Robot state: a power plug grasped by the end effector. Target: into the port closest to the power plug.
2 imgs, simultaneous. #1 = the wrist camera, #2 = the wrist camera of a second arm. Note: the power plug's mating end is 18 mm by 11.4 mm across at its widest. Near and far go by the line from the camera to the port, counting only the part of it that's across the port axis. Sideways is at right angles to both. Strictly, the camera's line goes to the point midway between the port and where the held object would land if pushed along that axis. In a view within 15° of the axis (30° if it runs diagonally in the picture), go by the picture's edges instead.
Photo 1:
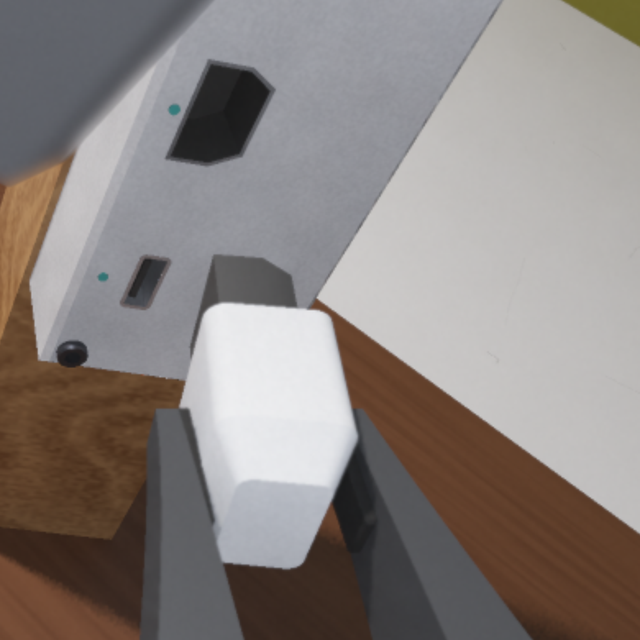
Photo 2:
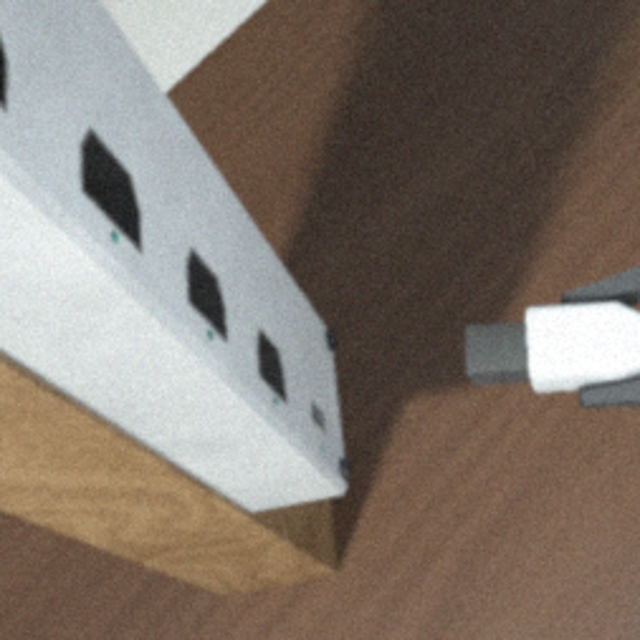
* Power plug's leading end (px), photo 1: [240, 304]
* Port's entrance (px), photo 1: [222, 117]
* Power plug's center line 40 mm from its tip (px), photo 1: [270, 524]
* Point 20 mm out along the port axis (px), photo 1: [247, 187]
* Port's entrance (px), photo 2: [271, 365]
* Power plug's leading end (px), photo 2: [469, 355]
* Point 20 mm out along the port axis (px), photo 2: [360, 348]
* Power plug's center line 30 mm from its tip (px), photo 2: [599, 347]
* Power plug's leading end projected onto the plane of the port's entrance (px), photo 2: [279, 390]
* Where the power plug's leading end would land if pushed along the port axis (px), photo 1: [186, 134]

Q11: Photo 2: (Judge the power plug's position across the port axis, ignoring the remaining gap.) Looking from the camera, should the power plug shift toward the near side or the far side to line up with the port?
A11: Near side

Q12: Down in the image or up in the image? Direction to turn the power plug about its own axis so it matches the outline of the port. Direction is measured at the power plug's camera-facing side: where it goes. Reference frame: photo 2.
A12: Up

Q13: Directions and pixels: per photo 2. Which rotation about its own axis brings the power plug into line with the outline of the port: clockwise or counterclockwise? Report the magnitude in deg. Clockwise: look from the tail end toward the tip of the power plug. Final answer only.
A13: Clockwise, 11°

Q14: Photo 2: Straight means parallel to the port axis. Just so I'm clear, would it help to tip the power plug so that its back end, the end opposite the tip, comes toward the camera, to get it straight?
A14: No

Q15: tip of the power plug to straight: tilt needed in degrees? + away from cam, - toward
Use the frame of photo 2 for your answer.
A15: -2°

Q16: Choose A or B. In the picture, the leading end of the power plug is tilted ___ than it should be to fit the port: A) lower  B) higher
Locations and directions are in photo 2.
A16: B

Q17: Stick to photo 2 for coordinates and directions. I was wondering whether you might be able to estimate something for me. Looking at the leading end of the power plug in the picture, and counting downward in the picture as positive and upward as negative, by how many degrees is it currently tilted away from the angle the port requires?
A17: -7°
